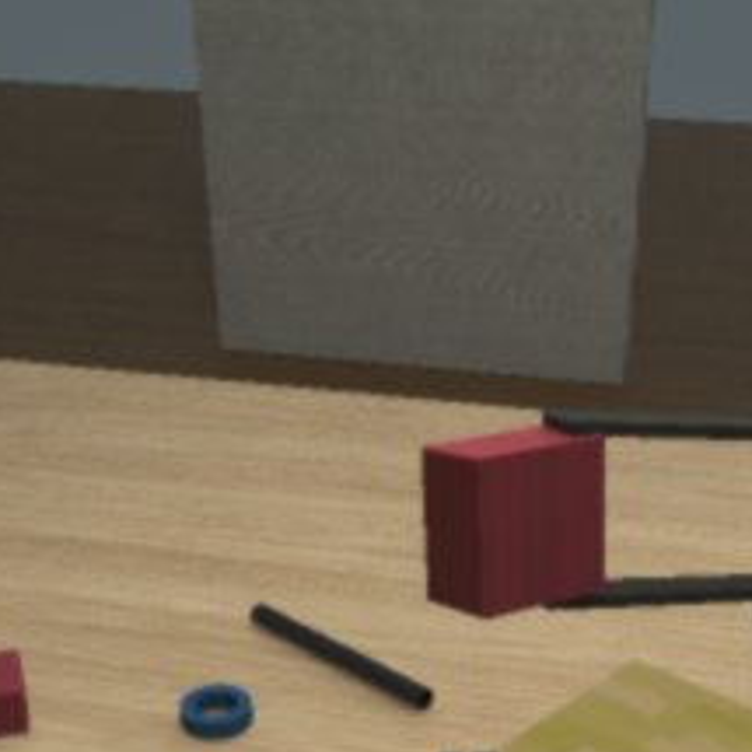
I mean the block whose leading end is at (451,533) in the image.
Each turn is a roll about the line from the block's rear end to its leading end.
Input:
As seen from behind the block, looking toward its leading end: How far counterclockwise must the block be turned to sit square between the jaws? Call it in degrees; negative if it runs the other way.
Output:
5
